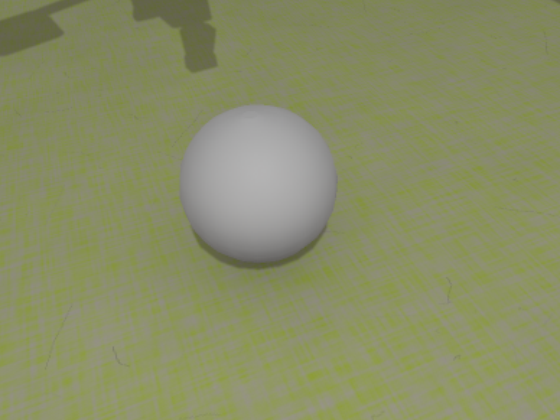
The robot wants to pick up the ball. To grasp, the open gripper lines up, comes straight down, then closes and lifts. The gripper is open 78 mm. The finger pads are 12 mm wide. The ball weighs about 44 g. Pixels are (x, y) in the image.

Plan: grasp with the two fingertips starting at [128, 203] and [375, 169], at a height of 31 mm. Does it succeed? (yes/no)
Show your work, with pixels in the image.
Way in: clear.
The fingers overlap it by 21 mm from their tips.
Width at the pads: 49 mm
Once gripped, the pads press on it about 10° from head-on.
Weight: about 44 g
Center of mass: [259, 183], 8 mm horizontally from the middle of where it's gripped
The pads can hold that.
Answer: yes
